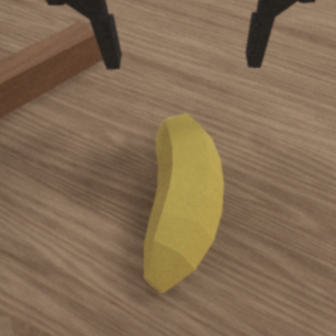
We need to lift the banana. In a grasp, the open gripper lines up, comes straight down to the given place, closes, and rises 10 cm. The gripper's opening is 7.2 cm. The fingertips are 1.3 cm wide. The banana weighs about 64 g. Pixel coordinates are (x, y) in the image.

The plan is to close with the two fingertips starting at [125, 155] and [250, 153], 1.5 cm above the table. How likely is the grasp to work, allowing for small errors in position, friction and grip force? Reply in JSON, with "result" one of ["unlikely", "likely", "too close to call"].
{"result": "too close to call"}
